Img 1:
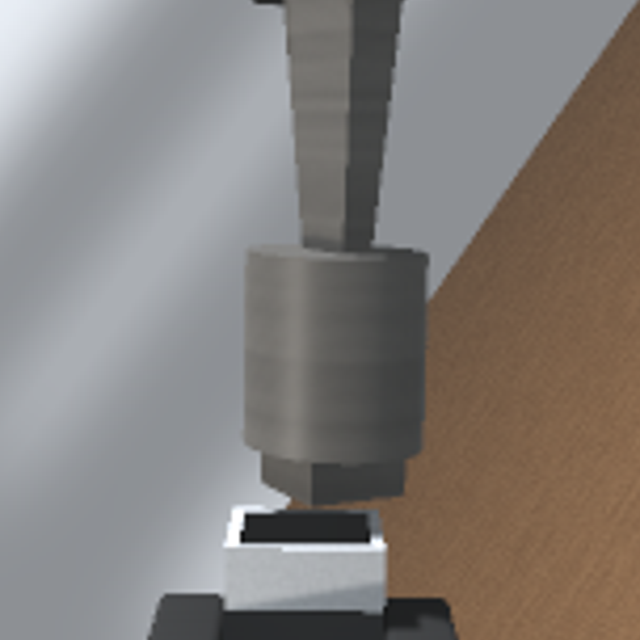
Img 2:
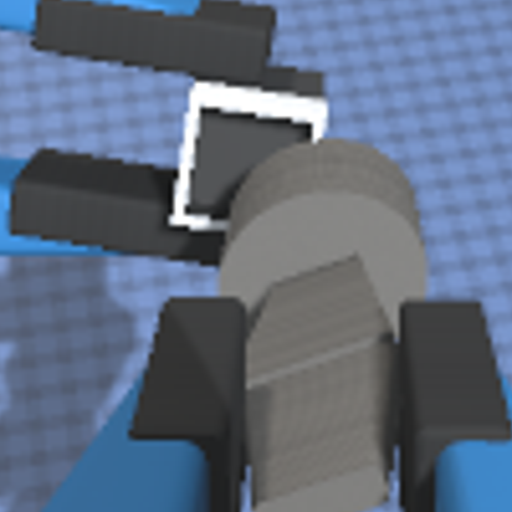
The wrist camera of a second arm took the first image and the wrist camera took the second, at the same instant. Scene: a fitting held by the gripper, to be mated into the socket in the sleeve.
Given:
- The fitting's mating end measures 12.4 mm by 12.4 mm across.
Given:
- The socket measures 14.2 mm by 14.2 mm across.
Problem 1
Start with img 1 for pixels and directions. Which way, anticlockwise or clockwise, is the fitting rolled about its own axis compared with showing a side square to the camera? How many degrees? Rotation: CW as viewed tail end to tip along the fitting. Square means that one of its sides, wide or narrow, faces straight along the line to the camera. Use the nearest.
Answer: anticlockwise, 30°
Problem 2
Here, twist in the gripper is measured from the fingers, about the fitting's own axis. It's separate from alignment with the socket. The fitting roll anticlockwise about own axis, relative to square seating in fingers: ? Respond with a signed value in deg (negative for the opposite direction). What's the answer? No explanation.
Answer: 20
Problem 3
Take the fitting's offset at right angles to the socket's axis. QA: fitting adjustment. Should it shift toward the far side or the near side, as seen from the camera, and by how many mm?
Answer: Near side, 10 mm
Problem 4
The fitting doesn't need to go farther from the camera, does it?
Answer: No, it doesn't.
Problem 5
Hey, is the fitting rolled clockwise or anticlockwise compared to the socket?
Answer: anticlockwise
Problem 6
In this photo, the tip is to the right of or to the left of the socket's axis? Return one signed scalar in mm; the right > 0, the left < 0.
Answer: 3
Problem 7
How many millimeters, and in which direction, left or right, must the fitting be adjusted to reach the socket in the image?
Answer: 3 mm, left
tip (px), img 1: (331, 490)
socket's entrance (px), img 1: (305, 527)
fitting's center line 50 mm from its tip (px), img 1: (340, 59)
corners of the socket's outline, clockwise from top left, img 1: (244, 511), (367, 512), (372, 546), (238, 544)
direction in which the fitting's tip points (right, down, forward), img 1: [-0.02, 0.99, 0.12]
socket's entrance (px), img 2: (248, 168)
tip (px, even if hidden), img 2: (323, 207)
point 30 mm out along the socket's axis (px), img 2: (237, 243)
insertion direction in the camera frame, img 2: [-0.02, -0.16, 0.99]
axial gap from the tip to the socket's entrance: 2 mm
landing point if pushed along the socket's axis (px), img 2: (323, 203)
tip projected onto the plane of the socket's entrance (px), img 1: (331, 506)
